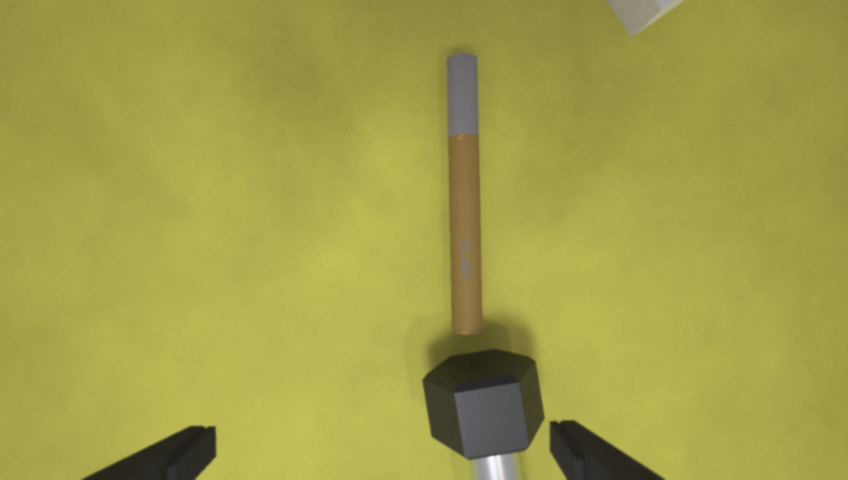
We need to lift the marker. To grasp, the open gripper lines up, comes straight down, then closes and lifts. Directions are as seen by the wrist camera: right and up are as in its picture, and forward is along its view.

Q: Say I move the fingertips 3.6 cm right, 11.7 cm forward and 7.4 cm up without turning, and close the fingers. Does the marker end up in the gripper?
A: Yes

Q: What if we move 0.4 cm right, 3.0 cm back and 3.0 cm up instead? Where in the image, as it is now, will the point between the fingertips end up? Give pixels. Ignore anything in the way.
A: [391, 350]

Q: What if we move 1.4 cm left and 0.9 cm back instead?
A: [317, 456]

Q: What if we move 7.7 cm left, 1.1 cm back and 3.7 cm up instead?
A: [38, 299]
